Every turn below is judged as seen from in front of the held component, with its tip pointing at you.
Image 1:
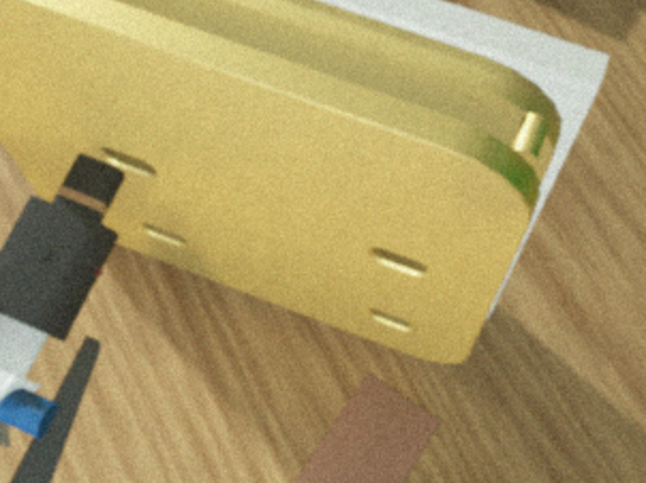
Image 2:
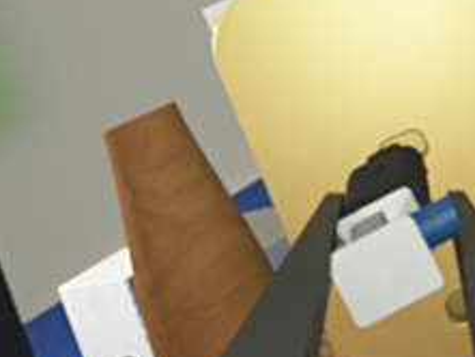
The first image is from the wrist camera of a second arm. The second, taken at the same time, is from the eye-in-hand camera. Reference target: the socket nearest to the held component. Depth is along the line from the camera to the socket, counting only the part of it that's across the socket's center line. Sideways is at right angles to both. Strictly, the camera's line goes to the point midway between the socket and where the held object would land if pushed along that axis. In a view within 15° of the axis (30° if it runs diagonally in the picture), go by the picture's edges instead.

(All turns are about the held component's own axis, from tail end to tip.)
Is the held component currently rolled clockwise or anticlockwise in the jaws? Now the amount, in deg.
clockwise, 27°
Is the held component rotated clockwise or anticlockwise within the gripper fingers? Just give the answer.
clockwise
